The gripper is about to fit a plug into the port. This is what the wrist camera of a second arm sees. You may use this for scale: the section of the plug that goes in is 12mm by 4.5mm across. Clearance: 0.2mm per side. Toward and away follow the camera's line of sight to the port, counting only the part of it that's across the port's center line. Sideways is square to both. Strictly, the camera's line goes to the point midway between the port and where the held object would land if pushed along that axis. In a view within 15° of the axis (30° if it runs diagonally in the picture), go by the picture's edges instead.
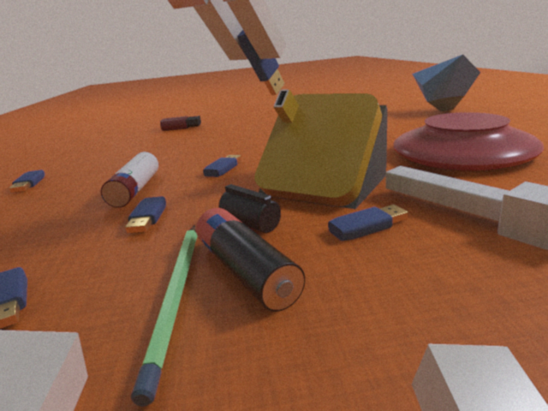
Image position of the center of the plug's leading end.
[278, 89]

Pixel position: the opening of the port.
[281, 98]

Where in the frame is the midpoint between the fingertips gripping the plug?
[257, 53]

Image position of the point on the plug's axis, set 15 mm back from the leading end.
[267, 69]

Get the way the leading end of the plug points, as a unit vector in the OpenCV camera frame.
[0.44, 0.65, 0.62]

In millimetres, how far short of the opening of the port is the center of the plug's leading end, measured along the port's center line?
9.6 mm

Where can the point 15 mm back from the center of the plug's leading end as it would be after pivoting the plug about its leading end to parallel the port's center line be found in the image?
[268, 73]

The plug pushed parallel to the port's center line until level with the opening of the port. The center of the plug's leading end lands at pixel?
[284, 99]

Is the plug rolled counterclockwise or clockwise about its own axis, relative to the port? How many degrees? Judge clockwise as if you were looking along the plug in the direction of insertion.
1° clockwise

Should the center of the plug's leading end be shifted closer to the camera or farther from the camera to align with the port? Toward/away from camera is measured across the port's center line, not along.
farther

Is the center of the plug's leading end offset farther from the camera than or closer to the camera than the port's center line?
closer

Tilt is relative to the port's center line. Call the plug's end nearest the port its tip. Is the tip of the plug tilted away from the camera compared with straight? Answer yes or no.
no

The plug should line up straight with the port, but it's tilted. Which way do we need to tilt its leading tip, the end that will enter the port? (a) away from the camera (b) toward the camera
a
